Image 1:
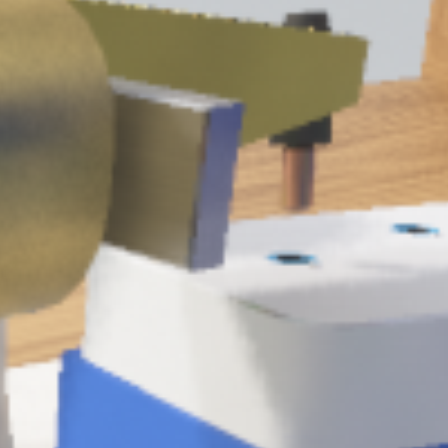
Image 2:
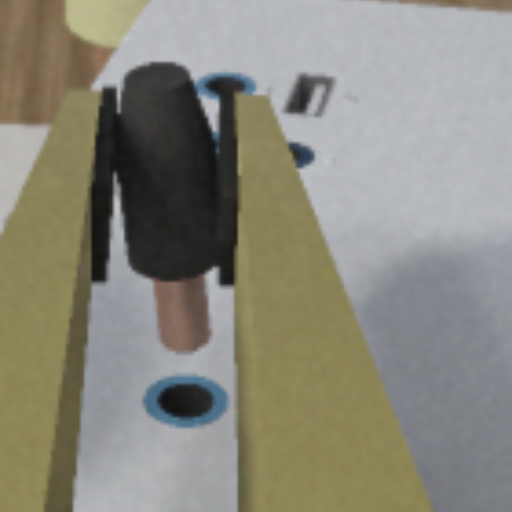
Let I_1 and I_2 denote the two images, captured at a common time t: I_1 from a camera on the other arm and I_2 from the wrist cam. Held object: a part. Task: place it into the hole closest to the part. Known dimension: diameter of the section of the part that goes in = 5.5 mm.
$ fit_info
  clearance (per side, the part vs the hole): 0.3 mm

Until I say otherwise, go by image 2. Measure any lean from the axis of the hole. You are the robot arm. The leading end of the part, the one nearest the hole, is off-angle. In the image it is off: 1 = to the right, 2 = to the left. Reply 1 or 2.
1
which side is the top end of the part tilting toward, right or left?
left
